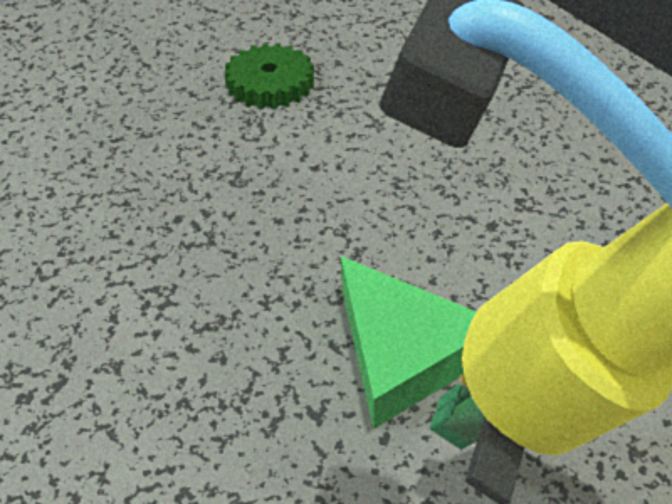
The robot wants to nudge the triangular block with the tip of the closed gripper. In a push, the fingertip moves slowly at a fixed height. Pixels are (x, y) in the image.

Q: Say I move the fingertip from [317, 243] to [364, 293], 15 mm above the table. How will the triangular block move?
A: It slides along with almost no turn.
